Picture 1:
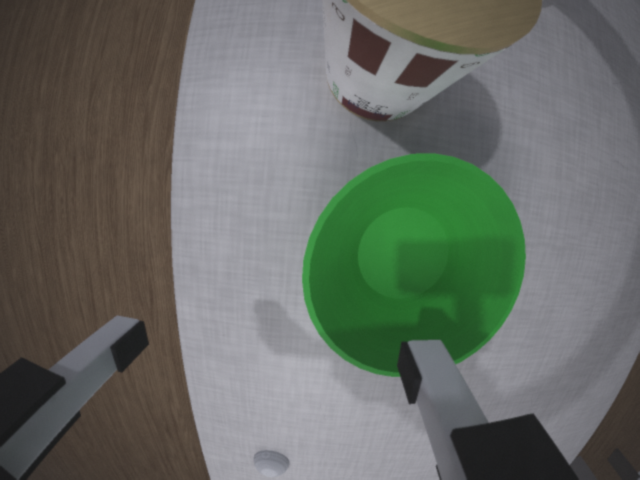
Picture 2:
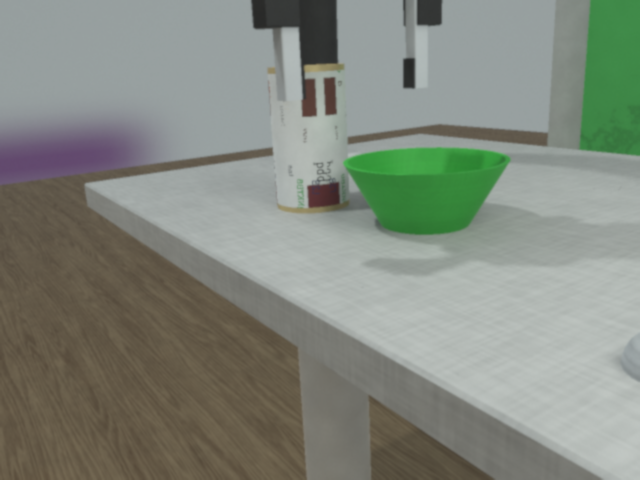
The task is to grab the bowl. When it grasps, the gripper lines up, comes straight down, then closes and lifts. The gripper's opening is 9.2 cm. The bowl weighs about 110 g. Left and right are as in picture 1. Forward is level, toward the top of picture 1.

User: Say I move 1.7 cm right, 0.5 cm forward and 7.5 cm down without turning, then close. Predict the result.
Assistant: It swings in the fingers, since they grip too far from its center of mass.

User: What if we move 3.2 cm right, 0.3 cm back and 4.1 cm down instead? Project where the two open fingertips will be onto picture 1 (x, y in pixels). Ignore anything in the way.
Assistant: (251, 302) and (443, 307)

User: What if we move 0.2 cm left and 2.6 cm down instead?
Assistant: (173, 304) and (382, 318)
